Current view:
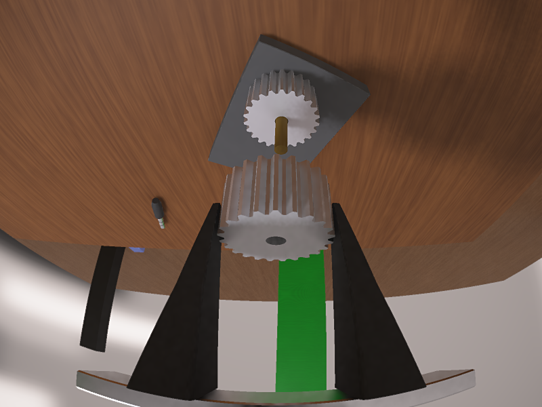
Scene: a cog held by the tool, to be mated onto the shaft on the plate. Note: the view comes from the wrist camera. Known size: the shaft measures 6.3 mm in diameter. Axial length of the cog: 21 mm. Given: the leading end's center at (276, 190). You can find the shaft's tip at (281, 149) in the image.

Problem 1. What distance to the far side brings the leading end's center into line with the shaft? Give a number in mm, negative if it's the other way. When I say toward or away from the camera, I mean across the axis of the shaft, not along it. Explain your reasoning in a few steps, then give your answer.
Leading end at (276, 190), shaft at (281, 149)
Gap along the axis ≈ 28.7 mm
Pushed straight on, it lands at (278, 138)
Its miss has a component of 11.4 px to the near side
Scale that way ≈ 1.55 px/mm
Offset = 11.4 / 1.55 = 7.4 mm
Answer: 7.4
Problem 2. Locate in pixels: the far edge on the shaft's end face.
(280, 154)
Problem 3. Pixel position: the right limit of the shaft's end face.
(287, 150)
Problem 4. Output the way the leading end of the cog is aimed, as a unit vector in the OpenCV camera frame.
[0.02, -0.85, 0.52]
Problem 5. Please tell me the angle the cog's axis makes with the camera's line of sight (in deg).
54
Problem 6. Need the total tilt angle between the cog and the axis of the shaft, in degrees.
1
